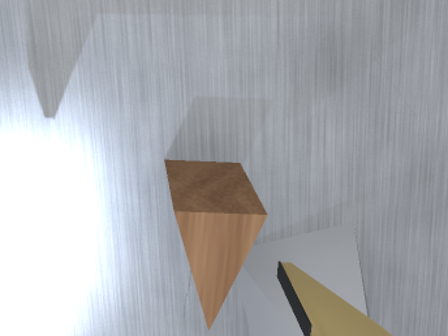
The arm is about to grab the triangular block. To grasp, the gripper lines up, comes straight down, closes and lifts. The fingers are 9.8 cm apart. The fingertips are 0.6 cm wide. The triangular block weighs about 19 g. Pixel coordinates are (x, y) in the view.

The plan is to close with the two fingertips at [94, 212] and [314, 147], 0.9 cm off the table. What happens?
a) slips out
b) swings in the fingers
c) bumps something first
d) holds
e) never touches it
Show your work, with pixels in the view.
Way in: clear.
The fingers overlap it by 2.8 cm from their tips.
Width at the pads: 3.2 cm
Once gripped, the pads press on it head-on.
Weight: about 19 g
Center of mass: [207, 221], 1.4 cm horizontally from the middle of where it's gripped
The pads can hold that.
Answer: d
